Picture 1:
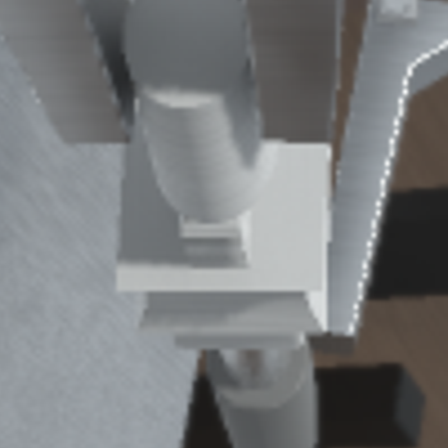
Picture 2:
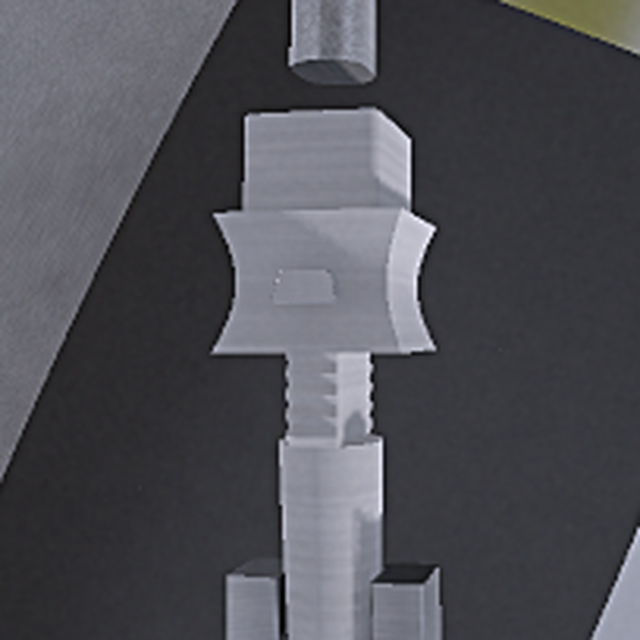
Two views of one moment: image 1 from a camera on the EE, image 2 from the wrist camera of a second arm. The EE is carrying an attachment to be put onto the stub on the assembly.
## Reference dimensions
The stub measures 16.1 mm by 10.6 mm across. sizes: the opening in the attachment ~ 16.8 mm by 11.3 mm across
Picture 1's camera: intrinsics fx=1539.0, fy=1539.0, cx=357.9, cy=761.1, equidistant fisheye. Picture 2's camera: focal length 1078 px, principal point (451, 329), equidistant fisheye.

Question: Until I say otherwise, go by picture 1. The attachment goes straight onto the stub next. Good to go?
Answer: Yes. It's lined up and straight, so push it straight on.
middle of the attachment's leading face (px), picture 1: (240, 268)
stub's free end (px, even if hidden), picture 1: (244, 285)
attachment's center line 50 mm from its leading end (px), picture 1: (210, 127)
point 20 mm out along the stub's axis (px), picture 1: (234, 240)
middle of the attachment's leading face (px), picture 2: (332, 127)
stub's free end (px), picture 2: (333, 72)
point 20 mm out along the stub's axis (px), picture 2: (331, 211)
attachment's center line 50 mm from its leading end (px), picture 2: (332, 481)
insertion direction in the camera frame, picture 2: [0.00, -1.00, 0.00]
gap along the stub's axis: 0.8 cm
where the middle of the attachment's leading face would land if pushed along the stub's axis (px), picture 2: (333, 72)
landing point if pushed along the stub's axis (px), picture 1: (244, 285)
